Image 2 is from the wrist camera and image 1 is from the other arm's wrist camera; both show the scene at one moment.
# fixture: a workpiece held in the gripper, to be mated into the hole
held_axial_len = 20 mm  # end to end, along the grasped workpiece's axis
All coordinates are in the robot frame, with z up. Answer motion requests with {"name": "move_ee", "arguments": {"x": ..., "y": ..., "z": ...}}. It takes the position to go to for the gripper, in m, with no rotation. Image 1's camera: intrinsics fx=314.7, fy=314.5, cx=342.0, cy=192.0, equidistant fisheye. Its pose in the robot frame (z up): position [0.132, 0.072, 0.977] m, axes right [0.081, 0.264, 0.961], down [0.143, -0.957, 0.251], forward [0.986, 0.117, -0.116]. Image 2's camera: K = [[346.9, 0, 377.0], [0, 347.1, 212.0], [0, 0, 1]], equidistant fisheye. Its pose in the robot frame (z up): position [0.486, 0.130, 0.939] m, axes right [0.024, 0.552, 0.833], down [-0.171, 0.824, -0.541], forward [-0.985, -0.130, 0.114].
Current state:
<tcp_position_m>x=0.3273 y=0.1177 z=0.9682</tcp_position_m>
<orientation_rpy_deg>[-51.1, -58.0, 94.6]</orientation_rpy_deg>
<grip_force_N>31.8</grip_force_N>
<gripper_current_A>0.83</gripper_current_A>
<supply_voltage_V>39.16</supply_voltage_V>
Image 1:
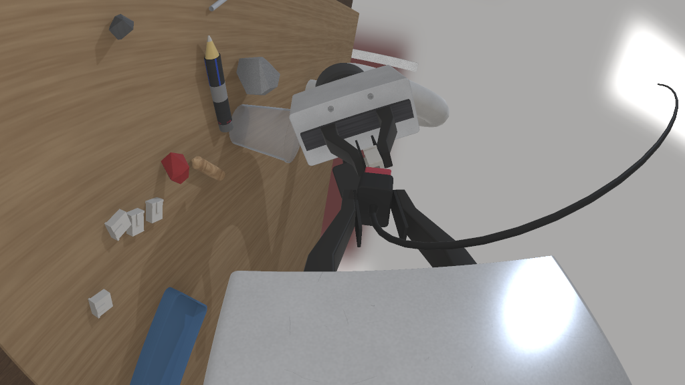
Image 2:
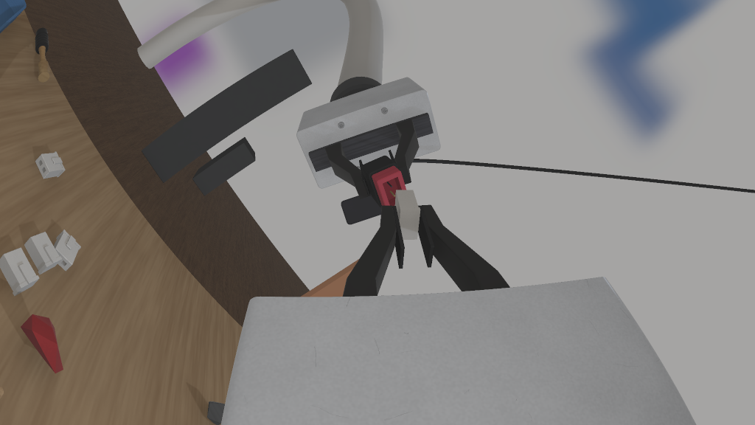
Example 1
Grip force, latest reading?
31.8 N
